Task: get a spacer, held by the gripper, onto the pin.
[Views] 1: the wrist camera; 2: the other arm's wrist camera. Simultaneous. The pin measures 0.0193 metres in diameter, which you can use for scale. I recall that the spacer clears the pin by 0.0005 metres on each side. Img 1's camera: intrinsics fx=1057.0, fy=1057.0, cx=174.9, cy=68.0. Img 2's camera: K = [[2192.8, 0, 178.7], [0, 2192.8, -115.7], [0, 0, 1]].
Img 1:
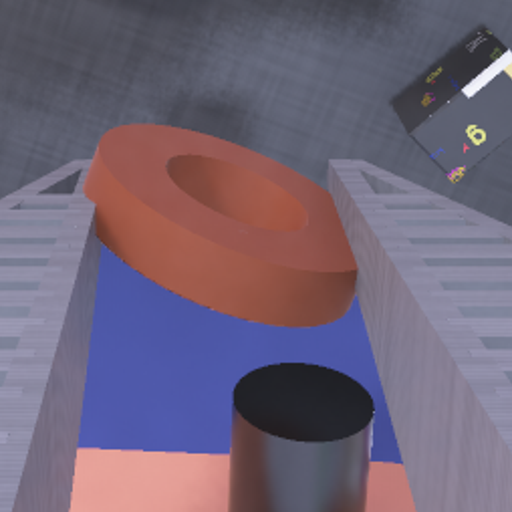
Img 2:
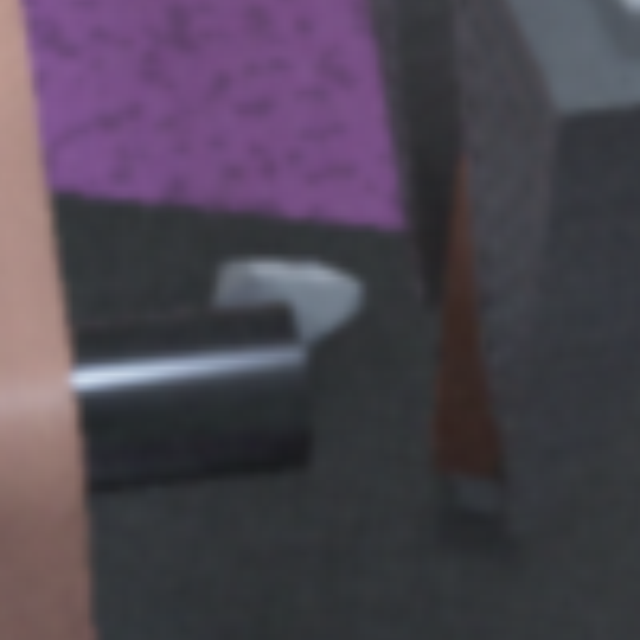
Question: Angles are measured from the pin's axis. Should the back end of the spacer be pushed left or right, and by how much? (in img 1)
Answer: Left, 19°
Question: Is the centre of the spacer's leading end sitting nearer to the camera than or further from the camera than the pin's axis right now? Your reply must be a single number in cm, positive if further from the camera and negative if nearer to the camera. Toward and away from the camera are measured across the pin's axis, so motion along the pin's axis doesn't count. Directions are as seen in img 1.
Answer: 0.2
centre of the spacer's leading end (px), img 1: x=215, y=243
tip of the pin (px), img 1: x=303, y=399
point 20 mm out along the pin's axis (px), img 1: x=311, y=265
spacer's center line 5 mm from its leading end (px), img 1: x=229, y=211
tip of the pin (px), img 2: x=296, y=383
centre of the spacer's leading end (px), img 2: x=447, y=309
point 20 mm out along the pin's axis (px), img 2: x=464, y=364
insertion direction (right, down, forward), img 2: [-0.99, 0.09, -0.11]
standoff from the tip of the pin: 2.1 cm
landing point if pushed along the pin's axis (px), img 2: x=276, y=328
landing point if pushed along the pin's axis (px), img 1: x=210, y=382
